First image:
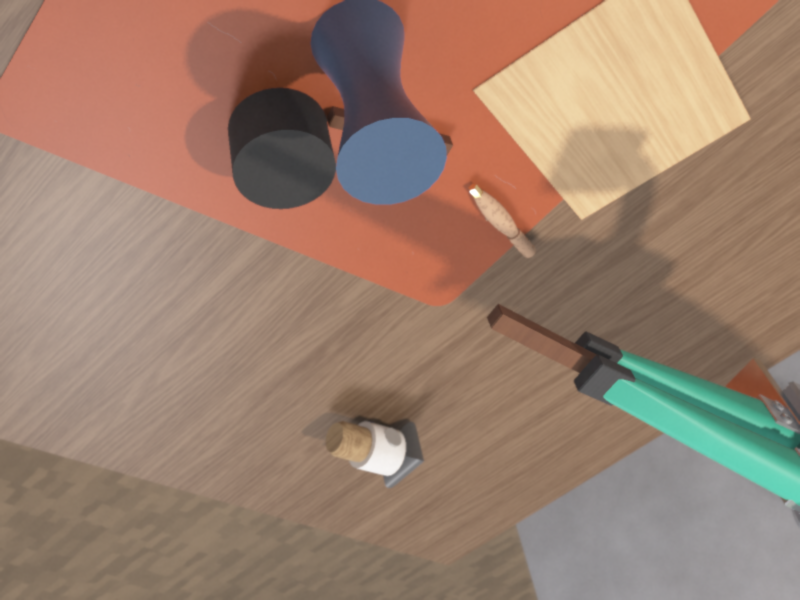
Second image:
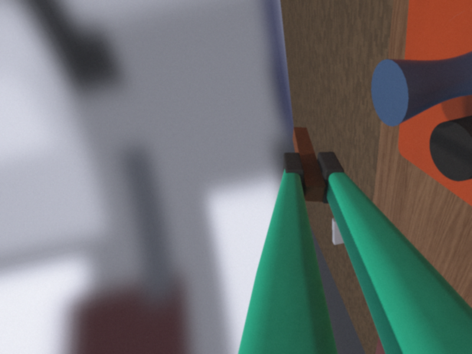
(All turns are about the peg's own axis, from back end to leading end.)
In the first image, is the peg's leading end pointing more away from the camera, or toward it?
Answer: Toward
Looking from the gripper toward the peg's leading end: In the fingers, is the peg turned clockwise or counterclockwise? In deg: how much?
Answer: Clockwise, 3°
